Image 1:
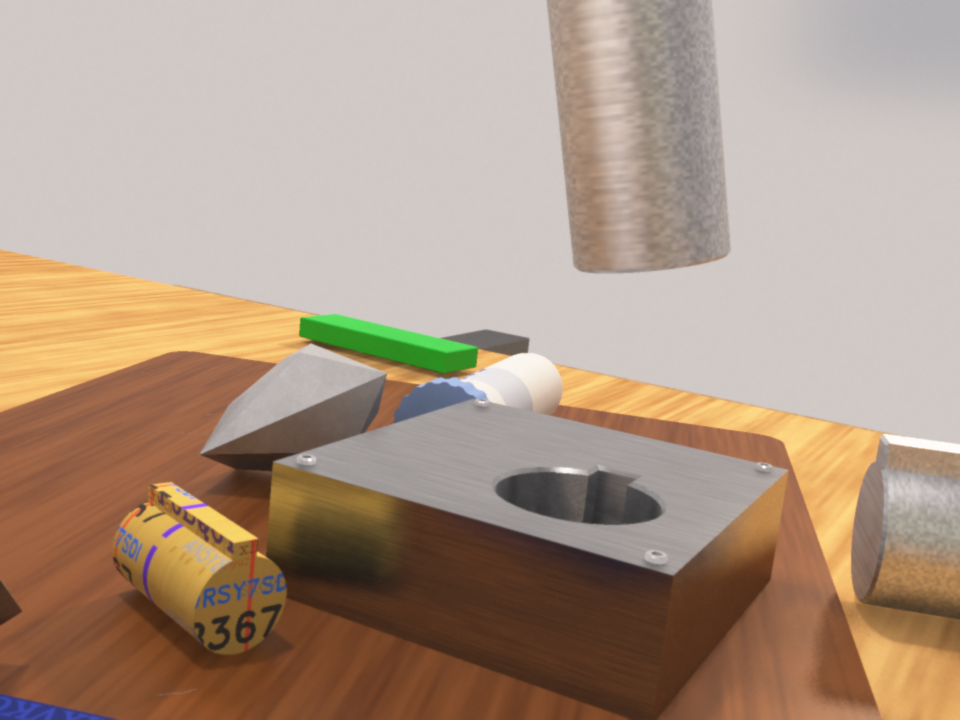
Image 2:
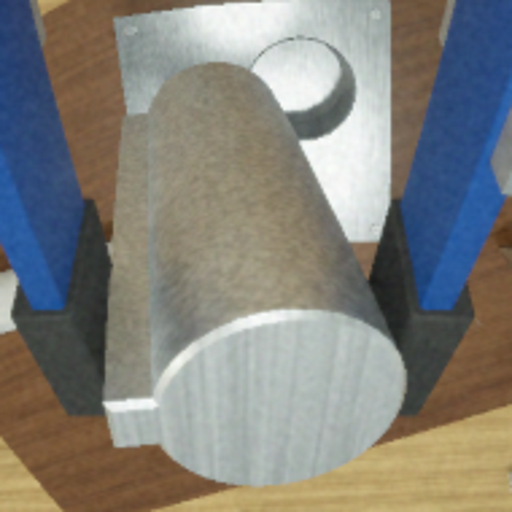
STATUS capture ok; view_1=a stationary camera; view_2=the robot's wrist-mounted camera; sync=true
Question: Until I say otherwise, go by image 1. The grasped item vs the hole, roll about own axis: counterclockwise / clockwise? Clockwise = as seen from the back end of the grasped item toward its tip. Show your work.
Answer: Across its tip, its midline runs from x=586, y=263 to x=721, y=258
Matched to the hole, that would run from x=584, y=264 to x=723, y=257
So it's rolled about 4° clockwise
So: clockwise
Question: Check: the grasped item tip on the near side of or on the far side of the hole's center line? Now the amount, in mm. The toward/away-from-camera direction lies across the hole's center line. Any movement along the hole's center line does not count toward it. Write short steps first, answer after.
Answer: Tip at x=651, y=261, hole at x=578, y=493
Gap along the axis ≈ 53.9 mm
Pushed straight in, it lands at x=623, y=467
Its miss has a component of 32.4 px to the far side
Scale that way ≈ 1.15 px/mm
Offset = 32.4 / 1.15 = 28.2 mm
So: 28.2 mm to the far side
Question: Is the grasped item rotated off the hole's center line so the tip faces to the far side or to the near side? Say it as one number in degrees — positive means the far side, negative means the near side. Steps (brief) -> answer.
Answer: If it were straight, the grasped item would be seen about 85° from end-on
It's seen about 83° from end-on
Its back end leans 85 - 83 = 2° to the near side, so its tip points to the far side
So: 2
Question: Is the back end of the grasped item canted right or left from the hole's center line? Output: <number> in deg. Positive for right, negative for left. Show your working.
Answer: Tip at x=651, y=261
50 mm back along its center line: x=633, y=56
If it were straight, that would be at x=679, y=56
The difference has a component of 45.5 px left
At about 4.17 px/mm, that's 45.5 / 4.17 = 10.9 mm
Its back end leans asin(10.9 / 50) = 13° that way, so its tip points right
So: -13
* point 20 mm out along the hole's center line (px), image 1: x=589, y=411
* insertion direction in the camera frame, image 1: [-0.11, 0.98, 0.18]
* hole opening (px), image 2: x=301, y=90
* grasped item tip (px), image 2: x=214, y=123
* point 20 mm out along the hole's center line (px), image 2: x=306, y=98
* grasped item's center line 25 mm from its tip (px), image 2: x=222, y=158
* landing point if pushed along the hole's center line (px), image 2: x=220, y=95
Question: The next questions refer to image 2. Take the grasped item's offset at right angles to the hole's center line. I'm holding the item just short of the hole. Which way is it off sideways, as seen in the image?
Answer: Left.
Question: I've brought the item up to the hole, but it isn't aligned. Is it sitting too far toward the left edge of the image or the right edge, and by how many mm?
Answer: The left edge, 29.8 mm
